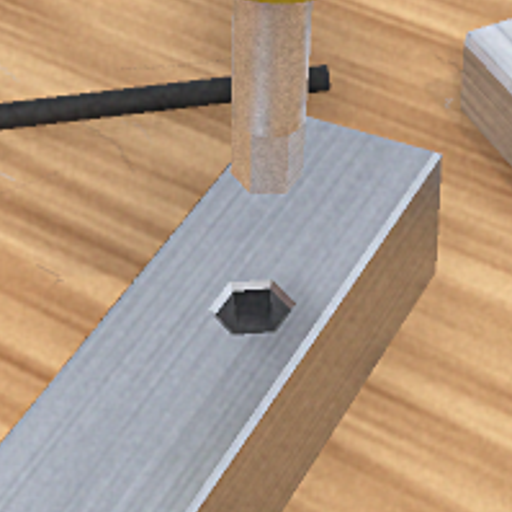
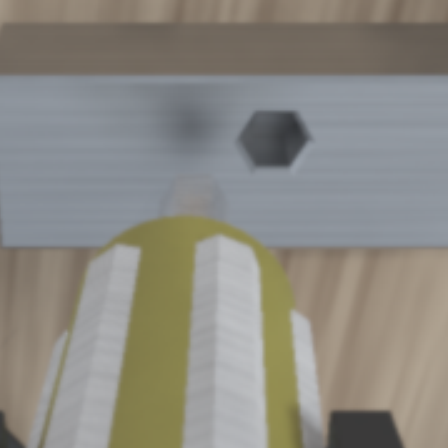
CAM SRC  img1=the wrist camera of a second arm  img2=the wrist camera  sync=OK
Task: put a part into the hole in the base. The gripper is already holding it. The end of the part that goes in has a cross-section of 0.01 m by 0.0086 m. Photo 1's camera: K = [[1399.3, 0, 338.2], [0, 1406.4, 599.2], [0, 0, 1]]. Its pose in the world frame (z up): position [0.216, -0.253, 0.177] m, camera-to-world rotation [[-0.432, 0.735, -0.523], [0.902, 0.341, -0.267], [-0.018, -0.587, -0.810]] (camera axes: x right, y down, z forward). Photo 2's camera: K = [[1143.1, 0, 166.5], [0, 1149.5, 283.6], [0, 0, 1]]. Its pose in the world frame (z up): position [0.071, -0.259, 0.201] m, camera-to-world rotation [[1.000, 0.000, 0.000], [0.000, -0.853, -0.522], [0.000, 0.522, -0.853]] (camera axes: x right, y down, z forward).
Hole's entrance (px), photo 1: x=252, y=306
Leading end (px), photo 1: x=266, y=177
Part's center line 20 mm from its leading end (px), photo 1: x=271, y=46
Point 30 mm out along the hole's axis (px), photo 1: x=235, y=123
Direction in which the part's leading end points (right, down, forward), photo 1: [-0.07, 0.60, 0.80]
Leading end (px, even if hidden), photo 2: x=194, y=200
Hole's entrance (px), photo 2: x=274, y=143
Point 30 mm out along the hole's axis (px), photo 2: x=293, y=240
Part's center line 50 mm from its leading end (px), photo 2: x=179, y=387
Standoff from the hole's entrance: 1.2 cm
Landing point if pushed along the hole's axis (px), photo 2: x=192, y=163
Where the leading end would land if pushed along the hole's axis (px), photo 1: x=271, y=246

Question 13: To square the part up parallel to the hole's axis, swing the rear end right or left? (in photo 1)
Left

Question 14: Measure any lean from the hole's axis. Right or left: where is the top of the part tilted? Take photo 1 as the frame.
right

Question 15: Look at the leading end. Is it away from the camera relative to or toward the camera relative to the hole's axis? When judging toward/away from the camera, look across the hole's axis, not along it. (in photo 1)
Away

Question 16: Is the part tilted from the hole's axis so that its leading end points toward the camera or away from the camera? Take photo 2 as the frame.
Away

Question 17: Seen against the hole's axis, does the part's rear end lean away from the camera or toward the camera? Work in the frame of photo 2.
Toward

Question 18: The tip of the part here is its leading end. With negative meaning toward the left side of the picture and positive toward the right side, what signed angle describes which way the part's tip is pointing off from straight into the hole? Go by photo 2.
+2°
